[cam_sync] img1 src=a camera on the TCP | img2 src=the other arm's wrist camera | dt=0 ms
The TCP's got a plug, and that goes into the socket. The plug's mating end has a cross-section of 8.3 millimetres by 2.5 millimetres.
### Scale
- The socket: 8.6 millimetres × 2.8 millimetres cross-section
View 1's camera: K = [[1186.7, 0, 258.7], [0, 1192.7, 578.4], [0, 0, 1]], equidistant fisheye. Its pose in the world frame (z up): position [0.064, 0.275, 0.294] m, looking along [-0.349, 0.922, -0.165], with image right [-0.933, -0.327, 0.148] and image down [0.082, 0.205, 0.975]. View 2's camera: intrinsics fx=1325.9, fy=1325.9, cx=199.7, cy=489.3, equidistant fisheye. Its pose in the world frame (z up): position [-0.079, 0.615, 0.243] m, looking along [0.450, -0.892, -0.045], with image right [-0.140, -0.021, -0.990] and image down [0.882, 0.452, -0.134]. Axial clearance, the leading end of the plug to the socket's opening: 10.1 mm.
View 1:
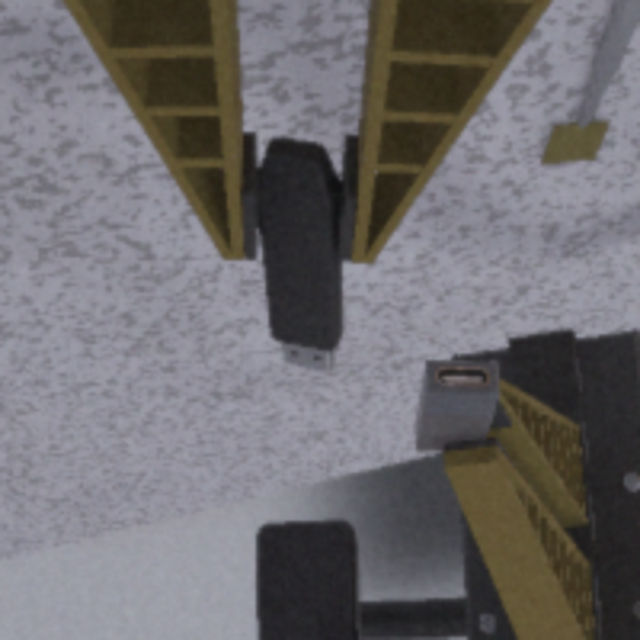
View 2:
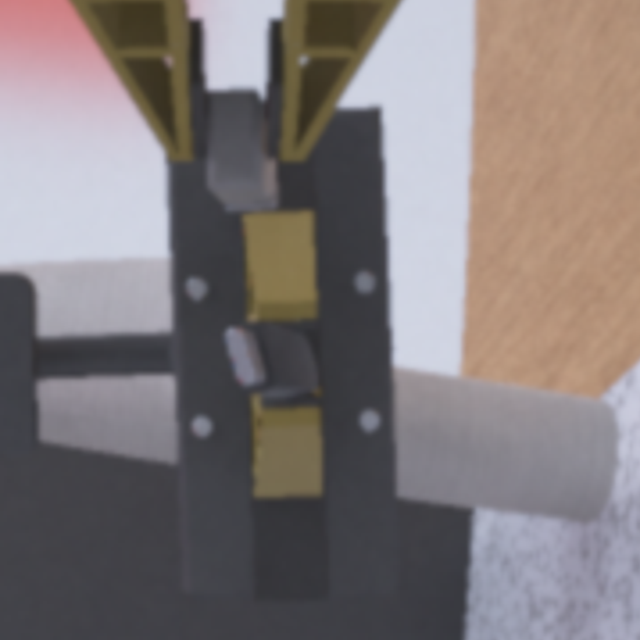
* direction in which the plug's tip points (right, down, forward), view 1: [0.07, 0.46, 0.89]
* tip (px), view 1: [308, 362]
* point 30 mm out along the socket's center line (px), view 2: [268, 192]
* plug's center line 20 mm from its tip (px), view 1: [303, 278]
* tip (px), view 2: [239, 355]
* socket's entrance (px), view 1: [463, 376]

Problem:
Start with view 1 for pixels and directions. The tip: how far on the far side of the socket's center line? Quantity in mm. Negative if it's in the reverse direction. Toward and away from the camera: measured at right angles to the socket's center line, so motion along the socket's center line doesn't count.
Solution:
-6.8

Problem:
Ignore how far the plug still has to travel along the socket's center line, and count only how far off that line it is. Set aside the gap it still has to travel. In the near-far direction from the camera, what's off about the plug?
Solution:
It's too near the camera.
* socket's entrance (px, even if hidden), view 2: [251, 166]
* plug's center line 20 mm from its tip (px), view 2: [271, 360]
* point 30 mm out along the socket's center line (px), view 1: [487, 279]

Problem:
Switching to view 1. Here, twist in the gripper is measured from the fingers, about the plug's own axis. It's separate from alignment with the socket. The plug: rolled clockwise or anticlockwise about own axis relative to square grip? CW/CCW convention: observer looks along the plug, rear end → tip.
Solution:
clockwise
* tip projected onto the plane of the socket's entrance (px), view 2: [232, 355]

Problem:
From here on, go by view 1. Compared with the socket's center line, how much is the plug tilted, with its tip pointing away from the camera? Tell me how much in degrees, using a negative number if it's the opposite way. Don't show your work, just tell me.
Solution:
-8

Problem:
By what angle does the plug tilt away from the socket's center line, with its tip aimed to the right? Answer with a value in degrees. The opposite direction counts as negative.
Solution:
3

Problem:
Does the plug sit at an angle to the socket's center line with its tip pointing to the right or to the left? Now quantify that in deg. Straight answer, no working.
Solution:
3° right
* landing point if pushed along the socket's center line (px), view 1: [308, 391]

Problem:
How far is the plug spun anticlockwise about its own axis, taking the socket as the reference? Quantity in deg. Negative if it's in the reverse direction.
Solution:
-15

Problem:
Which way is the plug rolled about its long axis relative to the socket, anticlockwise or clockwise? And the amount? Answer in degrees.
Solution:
15° clockwise

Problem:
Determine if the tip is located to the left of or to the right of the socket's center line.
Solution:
left

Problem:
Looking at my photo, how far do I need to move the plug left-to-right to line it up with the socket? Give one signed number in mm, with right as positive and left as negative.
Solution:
+25.3 mm

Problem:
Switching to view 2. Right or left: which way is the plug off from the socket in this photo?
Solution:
It's off to the left.

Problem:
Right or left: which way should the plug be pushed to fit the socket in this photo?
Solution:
It should be pushed to the right.
